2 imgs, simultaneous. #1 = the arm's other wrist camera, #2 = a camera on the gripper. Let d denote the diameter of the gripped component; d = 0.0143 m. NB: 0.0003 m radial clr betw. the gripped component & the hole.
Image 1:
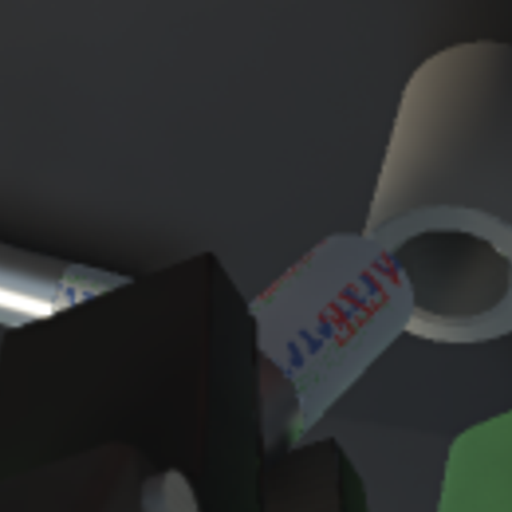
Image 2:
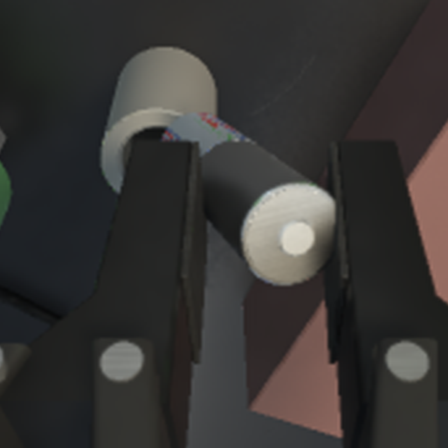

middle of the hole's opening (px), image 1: [448, 280]
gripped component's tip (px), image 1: [361, 286]
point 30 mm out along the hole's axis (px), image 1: [406, 473]
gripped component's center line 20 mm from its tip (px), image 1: [268, 375]
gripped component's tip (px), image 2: [196, 149]
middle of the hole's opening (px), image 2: [158, 162]
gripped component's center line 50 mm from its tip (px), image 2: [293, 235]
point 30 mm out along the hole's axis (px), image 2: [147, 249]
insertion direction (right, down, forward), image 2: [-0.06, -0.54, 0.84]
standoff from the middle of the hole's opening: 7.8 mm
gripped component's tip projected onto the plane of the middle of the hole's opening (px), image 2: [197, 130]
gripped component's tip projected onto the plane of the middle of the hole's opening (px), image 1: [373, 241]
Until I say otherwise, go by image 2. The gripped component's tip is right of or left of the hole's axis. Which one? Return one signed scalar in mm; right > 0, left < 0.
7.1
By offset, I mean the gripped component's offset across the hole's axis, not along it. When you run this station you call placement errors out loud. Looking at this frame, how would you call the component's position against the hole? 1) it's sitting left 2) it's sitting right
2
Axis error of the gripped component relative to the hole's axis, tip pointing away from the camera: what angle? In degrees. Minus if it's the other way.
17
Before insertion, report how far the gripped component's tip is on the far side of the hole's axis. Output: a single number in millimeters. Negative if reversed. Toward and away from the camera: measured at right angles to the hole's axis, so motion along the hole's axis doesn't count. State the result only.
-8.0
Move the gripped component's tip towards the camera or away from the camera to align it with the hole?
away
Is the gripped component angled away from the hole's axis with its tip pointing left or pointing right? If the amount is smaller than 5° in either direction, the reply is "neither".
left
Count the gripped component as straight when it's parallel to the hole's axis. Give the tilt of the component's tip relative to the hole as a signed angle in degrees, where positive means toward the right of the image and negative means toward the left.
-14°
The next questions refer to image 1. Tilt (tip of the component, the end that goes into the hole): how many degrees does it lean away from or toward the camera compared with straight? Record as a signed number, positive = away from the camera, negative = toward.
8°
